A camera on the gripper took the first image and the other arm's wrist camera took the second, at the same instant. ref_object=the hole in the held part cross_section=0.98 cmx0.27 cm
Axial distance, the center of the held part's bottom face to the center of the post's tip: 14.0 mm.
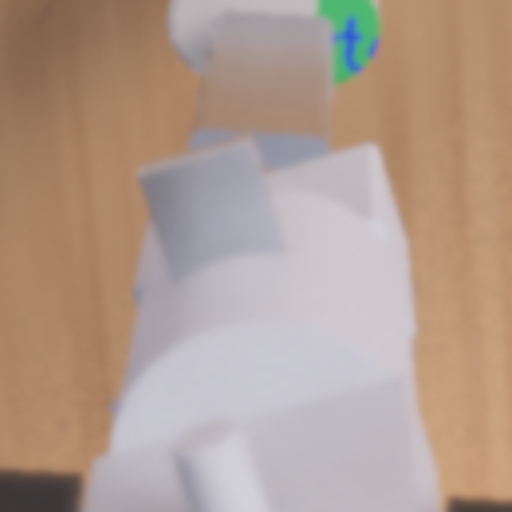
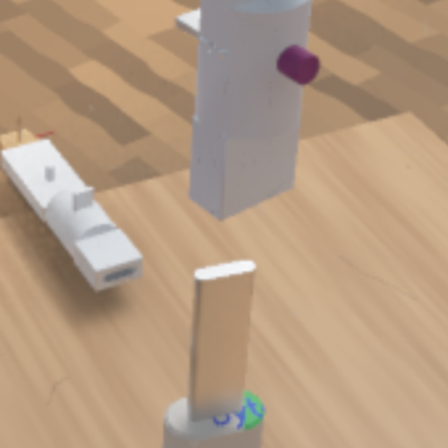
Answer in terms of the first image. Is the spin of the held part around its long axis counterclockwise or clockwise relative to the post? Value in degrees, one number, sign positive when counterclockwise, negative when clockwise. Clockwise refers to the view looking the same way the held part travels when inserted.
20

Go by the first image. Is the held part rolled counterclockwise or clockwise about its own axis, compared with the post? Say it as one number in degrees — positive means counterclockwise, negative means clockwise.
20

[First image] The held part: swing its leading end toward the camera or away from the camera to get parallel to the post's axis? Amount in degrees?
toward, 1°

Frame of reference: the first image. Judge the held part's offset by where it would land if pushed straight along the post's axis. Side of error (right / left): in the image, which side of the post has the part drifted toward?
Right

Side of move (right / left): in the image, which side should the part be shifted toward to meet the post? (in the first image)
Left

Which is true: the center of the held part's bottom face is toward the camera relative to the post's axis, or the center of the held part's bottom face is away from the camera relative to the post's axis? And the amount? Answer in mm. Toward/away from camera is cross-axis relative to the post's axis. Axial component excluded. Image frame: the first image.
0.0 mm

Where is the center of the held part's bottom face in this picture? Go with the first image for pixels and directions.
(279, 227)

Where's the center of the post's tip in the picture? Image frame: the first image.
(259, 150)

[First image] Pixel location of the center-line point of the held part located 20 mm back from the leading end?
(271, 354)

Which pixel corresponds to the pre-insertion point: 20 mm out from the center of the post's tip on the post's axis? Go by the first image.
(246, 260)

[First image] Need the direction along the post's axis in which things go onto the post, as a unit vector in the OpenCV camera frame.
[0.05, -0.33, 0.94]

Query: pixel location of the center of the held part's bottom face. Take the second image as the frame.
(241, 193)

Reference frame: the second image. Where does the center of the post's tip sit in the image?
(224, 269)

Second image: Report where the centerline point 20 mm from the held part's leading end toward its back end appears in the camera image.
(250, 74)

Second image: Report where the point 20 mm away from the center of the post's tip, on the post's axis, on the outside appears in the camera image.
(232, 161)

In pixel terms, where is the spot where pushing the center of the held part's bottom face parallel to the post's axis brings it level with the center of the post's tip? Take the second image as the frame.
(235, 268)

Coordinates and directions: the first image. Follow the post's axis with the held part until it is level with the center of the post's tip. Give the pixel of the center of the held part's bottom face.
(285, 153)

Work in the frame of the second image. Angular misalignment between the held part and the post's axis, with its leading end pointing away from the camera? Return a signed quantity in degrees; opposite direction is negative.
-1
